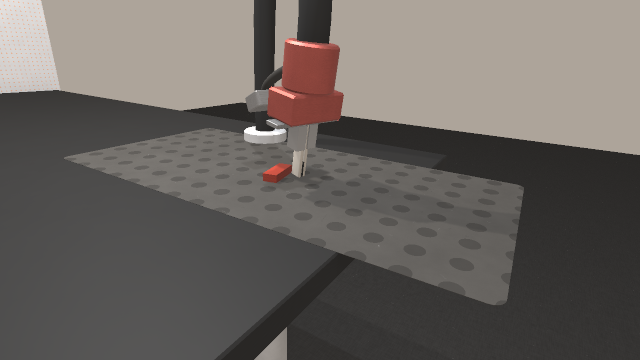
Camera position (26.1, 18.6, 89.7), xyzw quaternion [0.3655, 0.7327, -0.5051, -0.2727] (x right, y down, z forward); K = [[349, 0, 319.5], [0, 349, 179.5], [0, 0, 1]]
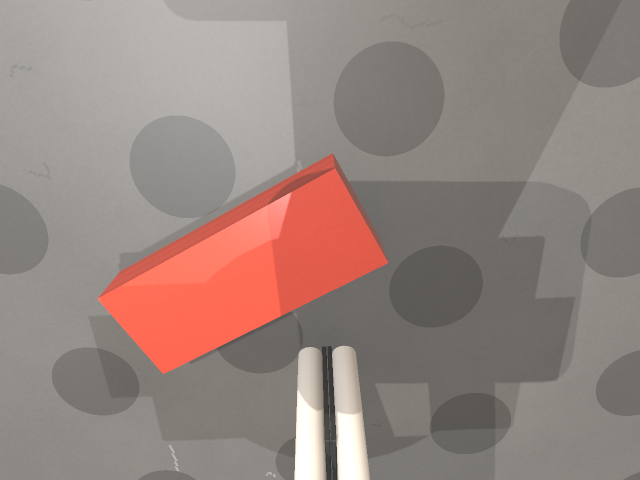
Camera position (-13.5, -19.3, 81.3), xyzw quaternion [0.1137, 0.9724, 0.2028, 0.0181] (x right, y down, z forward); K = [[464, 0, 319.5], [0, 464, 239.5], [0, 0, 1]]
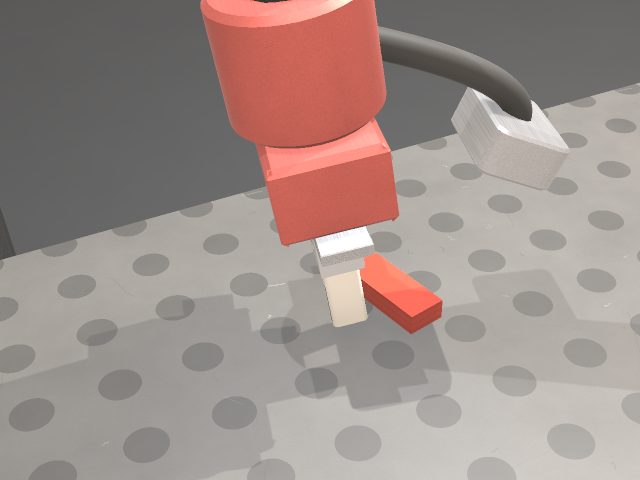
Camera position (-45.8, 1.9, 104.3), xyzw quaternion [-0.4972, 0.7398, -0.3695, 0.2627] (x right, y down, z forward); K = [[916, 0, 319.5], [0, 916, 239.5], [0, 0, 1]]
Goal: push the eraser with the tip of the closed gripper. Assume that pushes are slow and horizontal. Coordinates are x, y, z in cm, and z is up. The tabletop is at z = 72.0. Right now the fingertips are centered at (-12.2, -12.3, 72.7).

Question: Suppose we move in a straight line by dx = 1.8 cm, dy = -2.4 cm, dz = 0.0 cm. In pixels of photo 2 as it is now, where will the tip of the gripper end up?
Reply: (221, 304)

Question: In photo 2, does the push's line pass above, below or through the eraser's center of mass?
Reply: Below it

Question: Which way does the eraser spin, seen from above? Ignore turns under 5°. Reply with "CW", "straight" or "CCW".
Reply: CW

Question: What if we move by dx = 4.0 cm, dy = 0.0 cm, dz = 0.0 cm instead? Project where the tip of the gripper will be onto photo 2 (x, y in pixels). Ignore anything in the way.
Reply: (165, 406)
